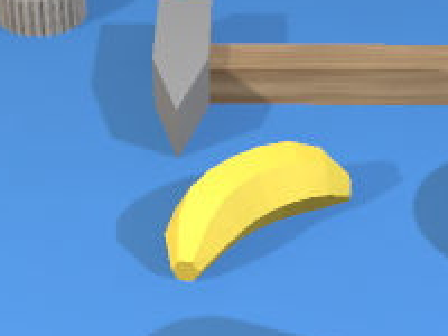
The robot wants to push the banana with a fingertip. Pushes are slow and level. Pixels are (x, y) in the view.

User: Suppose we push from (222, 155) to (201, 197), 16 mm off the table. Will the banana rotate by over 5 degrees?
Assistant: Yes
